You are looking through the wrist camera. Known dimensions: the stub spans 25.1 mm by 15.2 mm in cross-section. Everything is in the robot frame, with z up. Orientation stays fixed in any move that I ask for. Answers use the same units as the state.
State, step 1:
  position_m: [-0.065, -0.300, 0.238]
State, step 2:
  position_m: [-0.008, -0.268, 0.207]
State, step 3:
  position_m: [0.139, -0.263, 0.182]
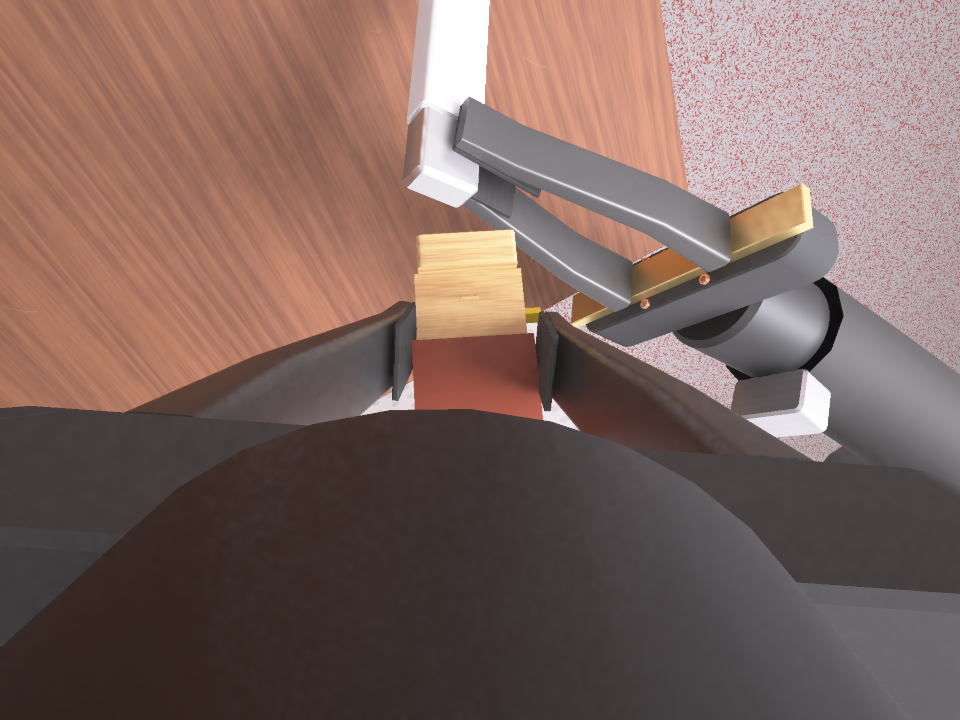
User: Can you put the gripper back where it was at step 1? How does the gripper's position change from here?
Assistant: [-0.204, -0.037, 0.056]
